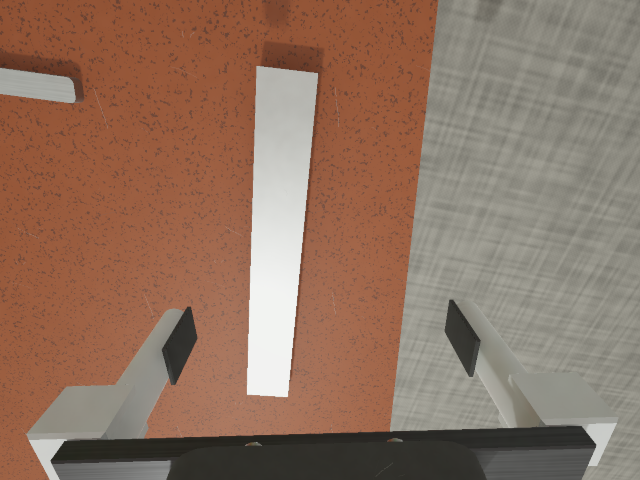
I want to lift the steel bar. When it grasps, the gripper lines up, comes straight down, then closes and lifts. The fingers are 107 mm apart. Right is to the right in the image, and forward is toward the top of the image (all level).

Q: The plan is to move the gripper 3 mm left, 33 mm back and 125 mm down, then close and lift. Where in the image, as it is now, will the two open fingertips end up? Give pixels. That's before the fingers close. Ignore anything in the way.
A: [248, 259] and [381, 255]

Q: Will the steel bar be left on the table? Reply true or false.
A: false

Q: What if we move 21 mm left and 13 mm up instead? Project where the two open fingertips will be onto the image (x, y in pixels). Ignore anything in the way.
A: [129, 343] and [404, 335]

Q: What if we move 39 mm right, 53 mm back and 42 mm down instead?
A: [295, 351] and [473, 346]

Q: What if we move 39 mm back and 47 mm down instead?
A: [229, 326] and [408, 321]

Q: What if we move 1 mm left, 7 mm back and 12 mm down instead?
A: [203, 320] and [433, 313]

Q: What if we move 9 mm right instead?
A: [215, 322] and [467, 315]

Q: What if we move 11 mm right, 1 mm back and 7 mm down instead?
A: [225, 313] and [464, 307]

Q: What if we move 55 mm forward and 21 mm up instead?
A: [145, 215] and [498, 206]
